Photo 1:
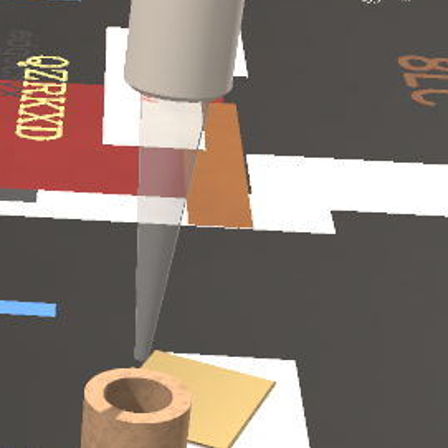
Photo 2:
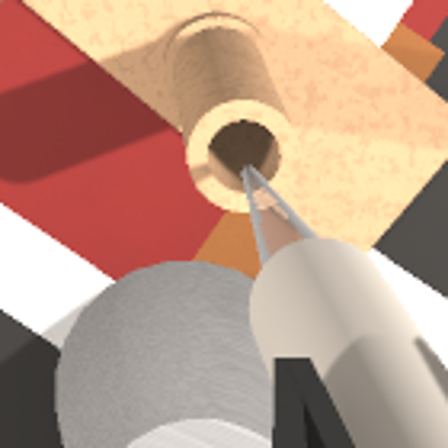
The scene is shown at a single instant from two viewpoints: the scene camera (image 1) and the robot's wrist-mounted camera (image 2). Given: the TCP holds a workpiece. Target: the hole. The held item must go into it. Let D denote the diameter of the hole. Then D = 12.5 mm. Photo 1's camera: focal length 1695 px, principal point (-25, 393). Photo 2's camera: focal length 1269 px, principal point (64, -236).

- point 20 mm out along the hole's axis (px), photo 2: (257, 201)
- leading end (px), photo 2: (248, 173)
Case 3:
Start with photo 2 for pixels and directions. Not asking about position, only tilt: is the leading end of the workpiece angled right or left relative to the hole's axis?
left
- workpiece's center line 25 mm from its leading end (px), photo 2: (279, 230)
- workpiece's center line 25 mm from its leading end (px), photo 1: (158, 226)
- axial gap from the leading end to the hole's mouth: 7.6 mm
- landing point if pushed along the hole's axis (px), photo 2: (244, 156)
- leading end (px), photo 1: (141, 358)
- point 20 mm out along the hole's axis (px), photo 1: (146, 295)
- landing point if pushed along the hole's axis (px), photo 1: (138, 395)
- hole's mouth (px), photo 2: (244, 156)
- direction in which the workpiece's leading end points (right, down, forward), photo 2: [-0.03, -0.01, 1.00]
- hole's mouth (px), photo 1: (138, 394)
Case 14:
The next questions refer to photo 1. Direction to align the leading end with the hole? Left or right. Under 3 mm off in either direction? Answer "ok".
ok
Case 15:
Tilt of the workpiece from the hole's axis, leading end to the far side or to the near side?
near side
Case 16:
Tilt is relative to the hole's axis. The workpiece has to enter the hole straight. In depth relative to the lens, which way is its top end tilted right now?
Away from the lens
